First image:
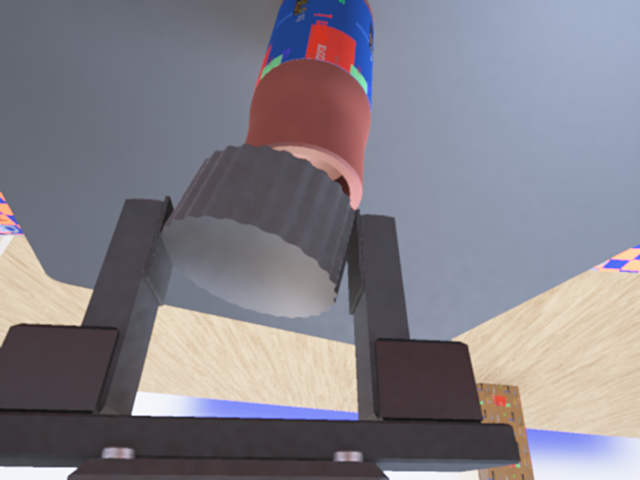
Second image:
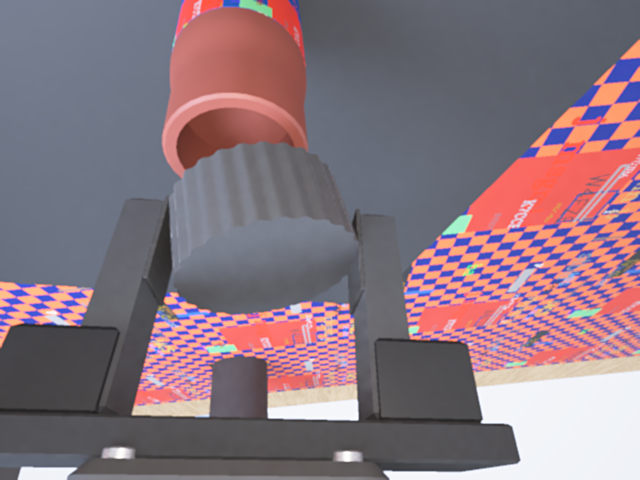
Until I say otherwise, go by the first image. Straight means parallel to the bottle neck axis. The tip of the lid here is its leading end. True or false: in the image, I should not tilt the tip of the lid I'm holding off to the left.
False
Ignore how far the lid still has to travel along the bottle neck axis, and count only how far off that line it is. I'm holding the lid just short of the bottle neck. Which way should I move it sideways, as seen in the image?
Right.
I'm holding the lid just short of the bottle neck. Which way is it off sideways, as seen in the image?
Left.
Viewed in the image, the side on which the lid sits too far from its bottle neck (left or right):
Left
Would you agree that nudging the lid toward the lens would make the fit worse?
Yes
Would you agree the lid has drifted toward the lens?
Yes
